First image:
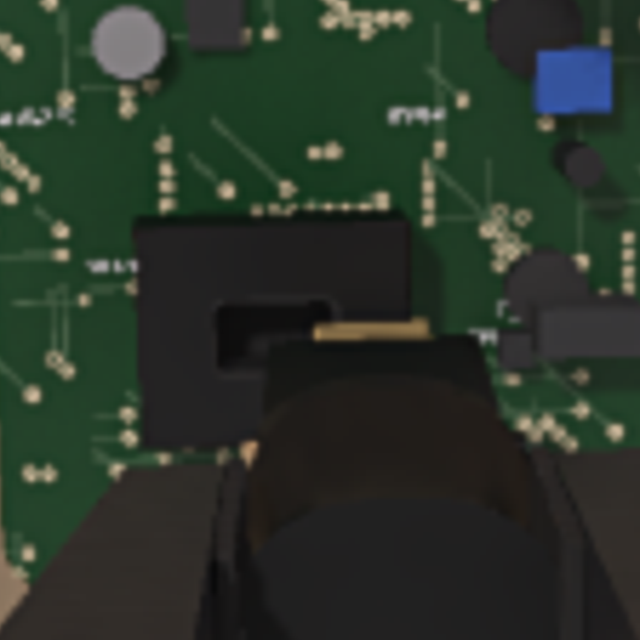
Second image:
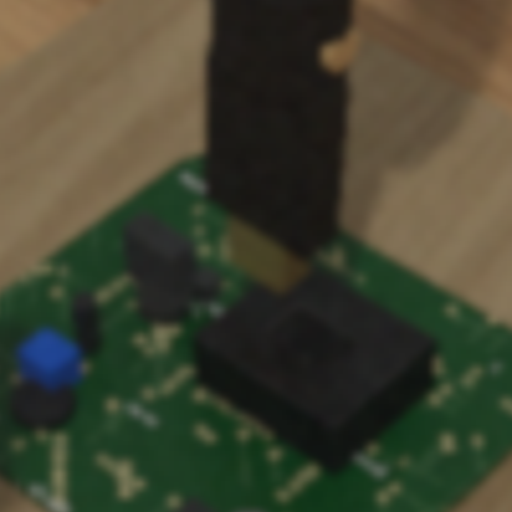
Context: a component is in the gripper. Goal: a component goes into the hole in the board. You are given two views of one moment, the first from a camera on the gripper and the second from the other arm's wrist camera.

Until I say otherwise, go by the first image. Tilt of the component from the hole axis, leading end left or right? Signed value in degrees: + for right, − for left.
3.1
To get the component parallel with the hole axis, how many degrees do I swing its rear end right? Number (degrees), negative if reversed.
3.1
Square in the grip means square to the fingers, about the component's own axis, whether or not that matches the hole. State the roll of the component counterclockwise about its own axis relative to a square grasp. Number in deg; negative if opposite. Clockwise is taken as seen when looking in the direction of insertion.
0.0
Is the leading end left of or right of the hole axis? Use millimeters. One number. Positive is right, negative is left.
7
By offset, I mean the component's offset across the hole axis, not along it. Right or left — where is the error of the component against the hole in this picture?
Right
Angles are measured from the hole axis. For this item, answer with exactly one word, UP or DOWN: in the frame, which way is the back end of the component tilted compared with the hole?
DOWN
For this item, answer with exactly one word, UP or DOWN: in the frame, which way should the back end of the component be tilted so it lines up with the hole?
UP
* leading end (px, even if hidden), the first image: x=372, y=352
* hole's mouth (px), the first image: x=275, y=337
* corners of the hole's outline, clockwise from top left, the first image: x=214, y=305, x=333, y=301, x=334, y=370, x=217, y=373
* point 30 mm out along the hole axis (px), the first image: x=291, y=410
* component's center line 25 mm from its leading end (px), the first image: x=379, y=428
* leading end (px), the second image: x=267, y=267
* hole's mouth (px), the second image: x=313, y=335
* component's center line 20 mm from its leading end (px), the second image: x=274, y=139
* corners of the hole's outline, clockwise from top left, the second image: x=267, y=329, x=299, y=303, x=360, y=340, x=328, y=367
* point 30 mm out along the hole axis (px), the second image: x=309, y=142
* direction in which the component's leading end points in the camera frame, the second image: [-0.07, 0.80, 0.60]
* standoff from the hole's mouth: 6 mm
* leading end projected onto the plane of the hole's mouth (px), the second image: x=268, y=304
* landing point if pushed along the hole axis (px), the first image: x=366, y=339
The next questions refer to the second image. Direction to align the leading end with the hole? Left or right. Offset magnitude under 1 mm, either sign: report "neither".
right
